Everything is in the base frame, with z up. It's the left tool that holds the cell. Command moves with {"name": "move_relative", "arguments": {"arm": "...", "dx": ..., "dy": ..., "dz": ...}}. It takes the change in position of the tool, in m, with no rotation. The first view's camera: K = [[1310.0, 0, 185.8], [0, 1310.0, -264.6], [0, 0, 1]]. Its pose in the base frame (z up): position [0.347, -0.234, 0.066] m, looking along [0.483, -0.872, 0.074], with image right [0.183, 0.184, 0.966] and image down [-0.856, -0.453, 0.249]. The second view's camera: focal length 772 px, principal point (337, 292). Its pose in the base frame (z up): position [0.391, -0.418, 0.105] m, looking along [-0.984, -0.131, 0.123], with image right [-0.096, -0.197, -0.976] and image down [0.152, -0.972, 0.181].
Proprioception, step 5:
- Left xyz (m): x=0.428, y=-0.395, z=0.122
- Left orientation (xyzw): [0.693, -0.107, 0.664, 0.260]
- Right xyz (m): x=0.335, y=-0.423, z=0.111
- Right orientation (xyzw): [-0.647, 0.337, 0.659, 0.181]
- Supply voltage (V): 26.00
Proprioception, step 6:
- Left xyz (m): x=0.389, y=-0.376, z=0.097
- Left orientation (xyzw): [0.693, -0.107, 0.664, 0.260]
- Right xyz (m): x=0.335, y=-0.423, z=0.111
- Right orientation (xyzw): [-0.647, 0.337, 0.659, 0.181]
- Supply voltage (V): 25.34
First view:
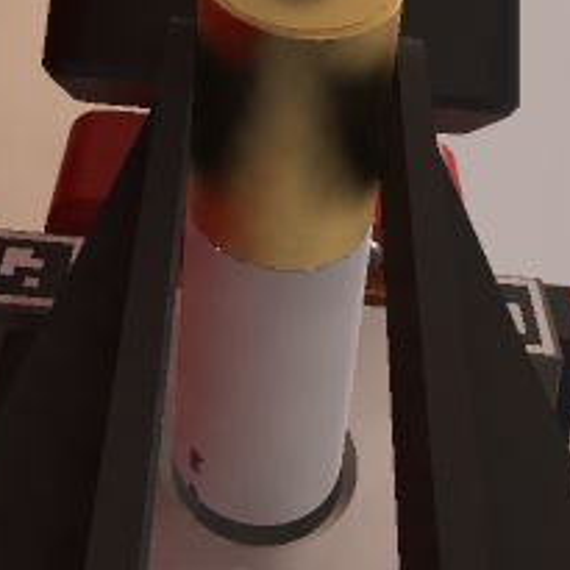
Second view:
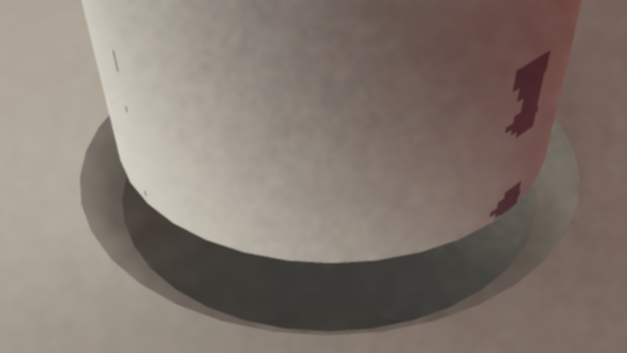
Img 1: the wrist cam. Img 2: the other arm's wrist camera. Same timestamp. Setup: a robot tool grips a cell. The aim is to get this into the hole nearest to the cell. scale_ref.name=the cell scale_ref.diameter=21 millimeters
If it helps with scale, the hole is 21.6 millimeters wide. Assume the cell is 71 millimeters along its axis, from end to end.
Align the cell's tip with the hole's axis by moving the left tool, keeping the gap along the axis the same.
{"name": "move_relative", "arguments": {"arm": "left", "dx": 0.000, "dy": 0.000, "dz": 0.000}}
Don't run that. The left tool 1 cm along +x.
{"name": "move_relative", "arguments": {"arm": "left", "dx": 0.010, "dy": 0.000, "dz": 0.000}}
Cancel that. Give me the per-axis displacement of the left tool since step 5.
x=-0.039, y=0.019, z=-0.025
